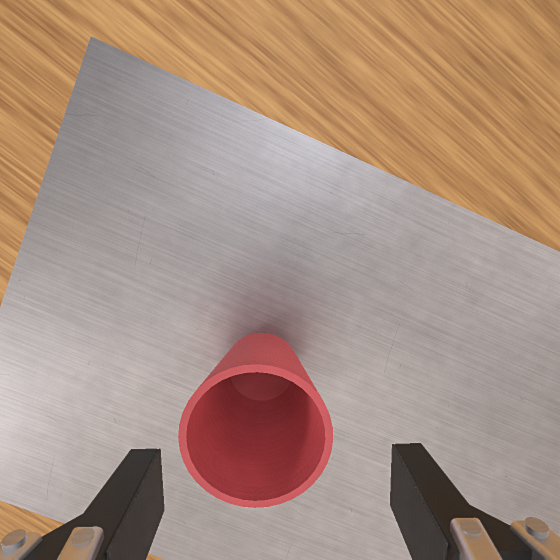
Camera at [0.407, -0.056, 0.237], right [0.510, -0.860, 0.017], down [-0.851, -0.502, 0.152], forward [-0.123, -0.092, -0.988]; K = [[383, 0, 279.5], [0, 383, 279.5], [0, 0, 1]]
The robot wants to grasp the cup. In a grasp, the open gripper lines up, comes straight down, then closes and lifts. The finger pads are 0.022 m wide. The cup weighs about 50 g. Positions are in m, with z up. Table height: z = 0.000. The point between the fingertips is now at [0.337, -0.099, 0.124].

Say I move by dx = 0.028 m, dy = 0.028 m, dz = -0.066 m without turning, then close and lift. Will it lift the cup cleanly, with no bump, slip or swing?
No

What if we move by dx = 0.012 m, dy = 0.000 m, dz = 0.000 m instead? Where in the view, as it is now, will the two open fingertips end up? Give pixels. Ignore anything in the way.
[180, 449] and [411, 444]

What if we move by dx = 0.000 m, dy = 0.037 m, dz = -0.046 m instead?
[116, 369] and [287, 366]

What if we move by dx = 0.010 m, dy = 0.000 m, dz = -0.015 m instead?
[188, 429] and [393, 425]

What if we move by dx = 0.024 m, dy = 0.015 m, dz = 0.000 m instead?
[156, 395] and [392, 391]

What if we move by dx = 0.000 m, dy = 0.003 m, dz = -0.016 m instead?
[167, 446] and [370, 442]

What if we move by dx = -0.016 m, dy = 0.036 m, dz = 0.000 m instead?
[38, 467] and [269, 462]

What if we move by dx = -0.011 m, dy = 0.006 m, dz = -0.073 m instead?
[183, 397] and [326, 394]
